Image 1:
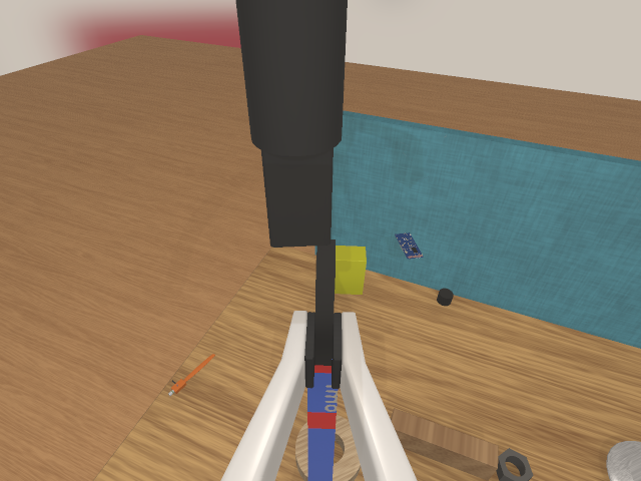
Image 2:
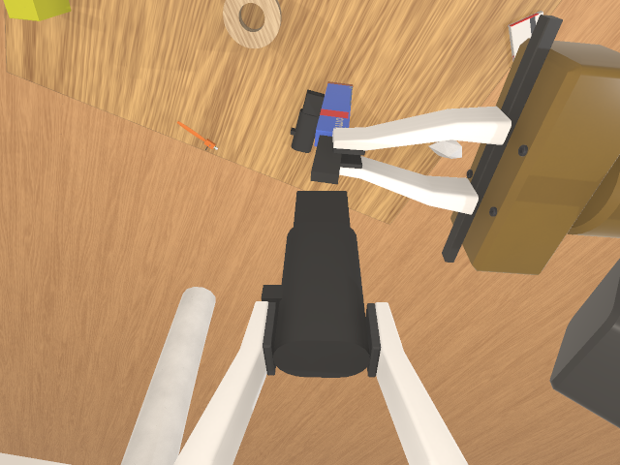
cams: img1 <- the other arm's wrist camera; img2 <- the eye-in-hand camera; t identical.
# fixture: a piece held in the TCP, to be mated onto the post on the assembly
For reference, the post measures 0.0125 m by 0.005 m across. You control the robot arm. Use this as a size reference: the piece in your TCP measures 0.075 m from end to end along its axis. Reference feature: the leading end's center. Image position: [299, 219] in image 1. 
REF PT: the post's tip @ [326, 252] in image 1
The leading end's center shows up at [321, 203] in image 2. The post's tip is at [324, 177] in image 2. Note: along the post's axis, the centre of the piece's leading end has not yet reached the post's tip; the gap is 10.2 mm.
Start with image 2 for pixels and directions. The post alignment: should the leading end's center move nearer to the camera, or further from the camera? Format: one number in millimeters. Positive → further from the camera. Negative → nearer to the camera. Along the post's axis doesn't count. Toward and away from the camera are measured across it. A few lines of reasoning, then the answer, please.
Image 2: leading end at [321, 203], post at [324, 177]
Image 1: leading end at [299, 219], post at [326, 252]
Let g be the gap along the axis, d the offset away from image 2's camera, and s the offset to the right in image 2
s ≈ 0.7 mm
In image 2 it looks 11.2 mm out along the axis: 0.52 g + 0.86 d = 11.2
In image 1 it looks 8.0 mm out along the axis: 0.81 g + 0.02 d - 0.58 s = 8.0
Solving: g = 10.2 mm, d = 6.9 mm
Answer: -6.9
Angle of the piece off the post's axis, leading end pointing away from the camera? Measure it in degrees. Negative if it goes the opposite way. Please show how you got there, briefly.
Leading end at [321, 203]
50 mm back along its center line: [321, 291]
If it were straight, that would be at [307, 289]
The difference has a component of 0.2 px further from the camera
At about 2.04 px/mm, that's 0.2 / 2.04 = 0.1 mm
Its tail end leans asin(0.1 / 50) = 0° that way
Answer: 0
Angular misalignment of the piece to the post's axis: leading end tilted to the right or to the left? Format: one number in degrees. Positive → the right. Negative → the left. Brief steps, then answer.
Leading end at [321, 203]
50 mm back along its center line: [321, 291]
If it were straight, that would be at [307, 289]
The difference has a component of 14.1 px to the right
At about 3.02 px/mm, that's 14.1 / 3.02 = 4.7 mm
Its tail end leans asin(4.7 / 50) = 5° that way, so its leading end points to the left
Answer: -5
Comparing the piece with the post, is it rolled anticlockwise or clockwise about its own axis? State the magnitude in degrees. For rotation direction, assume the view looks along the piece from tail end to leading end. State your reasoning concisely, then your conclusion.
Across its leading end, its midline runs from [297, 203] to [346, 203]
Matched to the post, that would run from [297, 201] to [346, 205]
So it's rolled about 6° anticlockwise
Answer: anticlockwise, 6°
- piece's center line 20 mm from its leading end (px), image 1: [296, 146]
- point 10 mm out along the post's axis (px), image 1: [327, 220]
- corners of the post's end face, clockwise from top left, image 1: [317, 239], [335, 239], [335, 267], [315, 266]
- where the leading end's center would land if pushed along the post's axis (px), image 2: [323, 191]
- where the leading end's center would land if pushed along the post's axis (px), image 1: [300, 252]
